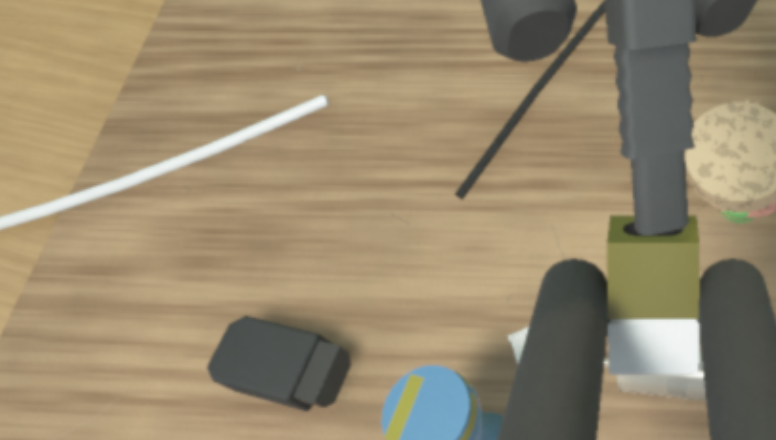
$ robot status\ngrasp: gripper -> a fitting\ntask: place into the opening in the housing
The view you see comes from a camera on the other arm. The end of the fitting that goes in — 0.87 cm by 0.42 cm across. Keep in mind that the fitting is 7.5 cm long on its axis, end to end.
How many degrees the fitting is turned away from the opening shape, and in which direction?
23° counterclockwise
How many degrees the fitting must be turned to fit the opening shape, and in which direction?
23° clockwise
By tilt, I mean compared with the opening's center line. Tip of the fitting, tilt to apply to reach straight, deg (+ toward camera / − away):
-4°
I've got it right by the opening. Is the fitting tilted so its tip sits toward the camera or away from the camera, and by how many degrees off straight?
Tip toward the camera, 4°
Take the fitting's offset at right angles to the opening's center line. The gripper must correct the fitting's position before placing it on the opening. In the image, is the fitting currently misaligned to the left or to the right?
To the right
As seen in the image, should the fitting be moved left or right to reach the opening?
Left
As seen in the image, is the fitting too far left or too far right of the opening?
Too far right
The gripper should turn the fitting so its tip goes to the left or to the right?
So the tip goes to the left.
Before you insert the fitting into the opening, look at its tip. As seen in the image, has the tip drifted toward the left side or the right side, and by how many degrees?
The right side, 3 degrees
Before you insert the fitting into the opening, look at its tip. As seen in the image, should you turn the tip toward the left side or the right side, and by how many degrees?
The left side, 3 degrees
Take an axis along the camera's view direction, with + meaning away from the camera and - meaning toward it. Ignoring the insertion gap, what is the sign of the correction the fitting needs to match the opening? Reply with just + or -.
+
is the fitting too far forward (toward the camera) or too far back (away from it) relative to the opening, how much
too far forward, 6 mm
